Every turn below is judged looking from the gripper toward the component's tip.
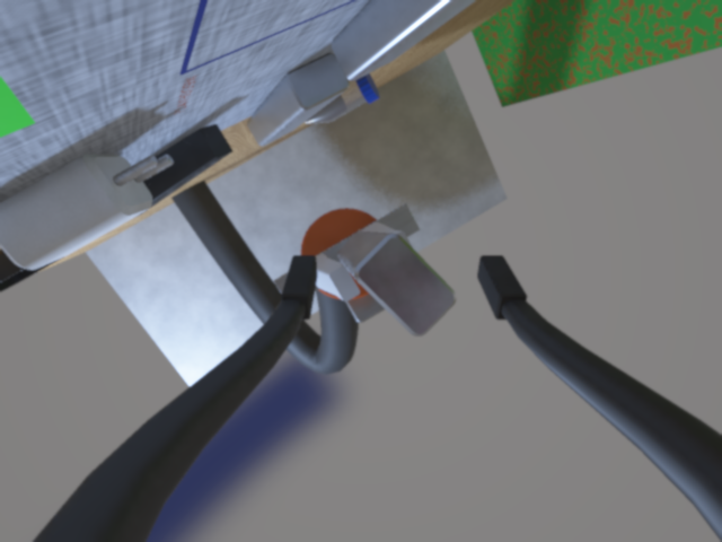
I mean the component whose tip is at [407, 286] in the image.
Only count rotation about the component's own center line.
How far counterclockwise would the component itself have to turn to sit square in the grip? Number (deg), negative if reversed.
15
